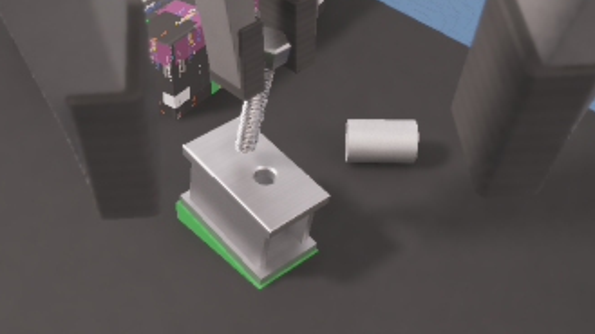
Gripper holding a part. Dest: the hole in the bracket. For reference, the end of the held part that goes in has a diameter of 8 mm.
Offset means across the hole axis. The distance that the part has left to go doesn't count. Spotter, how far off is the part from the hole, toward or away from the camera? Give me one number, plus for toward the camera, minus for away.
-6.8 mm
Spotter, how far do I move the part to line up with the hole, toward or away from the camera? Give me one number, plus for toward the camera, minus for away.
+6.8 mm
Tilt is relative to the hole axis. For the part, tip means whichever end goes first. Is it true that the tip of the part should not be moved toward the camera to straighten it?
Yes
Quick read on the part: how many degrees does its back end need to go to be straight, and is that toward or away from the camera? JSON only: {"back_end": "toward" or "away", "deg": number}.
{"back_end": "toward", "deg": 2}
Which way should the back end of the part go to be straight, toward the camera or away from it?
Toward the camera, by 2°.
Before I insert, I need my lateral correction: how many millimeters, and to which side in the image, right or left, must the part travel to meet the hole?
8.9 mm, right
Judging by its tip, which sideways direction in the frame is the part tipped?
Left
